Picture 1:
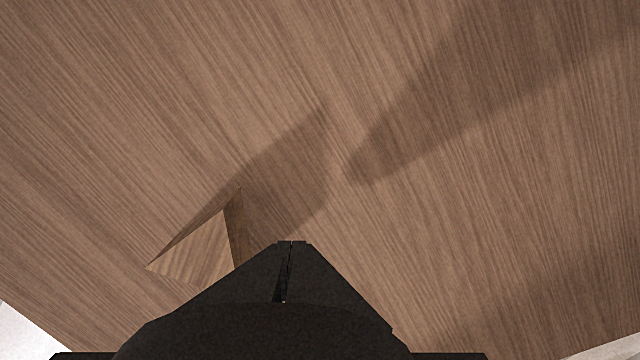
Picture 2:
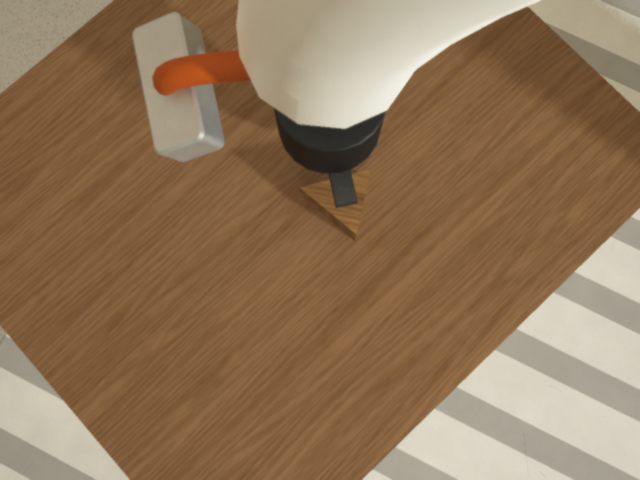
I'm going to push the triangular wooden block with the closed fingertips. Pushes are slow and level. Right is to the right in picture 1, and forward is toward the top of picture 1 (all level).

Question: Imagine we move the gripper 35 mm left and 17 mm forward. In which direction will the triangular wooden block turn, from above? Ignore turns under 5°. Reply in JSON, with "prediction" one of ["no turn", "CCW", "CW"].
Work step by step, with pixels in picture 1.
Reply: The push goes from [292, 250] to [207, 218].
In picture 1, it goes mostly left.
The center of mass is at [213, 245]. Projected to the push's height, it's at [208, 254].
The push's line passes above the center of mass.
Pushing left, above the center of mass, turns it counterclockwise.
Answer: {"prediction": "CCW"}
